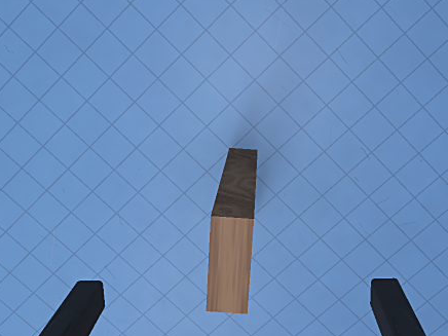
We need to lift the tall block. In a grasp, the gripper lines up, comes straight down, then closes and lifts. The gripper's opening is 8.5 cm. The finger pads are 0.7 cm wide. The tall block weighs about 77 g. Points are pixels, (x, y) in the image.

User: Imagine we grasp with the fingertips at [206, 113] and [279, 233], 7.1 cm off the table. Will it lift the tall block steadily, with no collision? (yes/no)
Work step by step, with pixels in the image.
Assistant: Way in: clear.
The fingers overlap it by 4.7 cm from their tips.
They only catch its edge, so the first finger pushes it aside.
Answer: no
